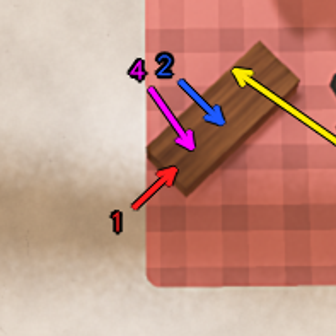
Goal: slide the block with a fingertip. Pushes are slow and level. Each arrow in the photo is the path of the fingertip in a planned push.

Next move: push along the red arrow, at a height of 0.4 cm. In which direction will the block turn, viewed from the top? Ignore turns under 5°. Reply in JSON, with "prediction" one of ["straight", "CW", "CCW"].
{"prediction": "straight"}
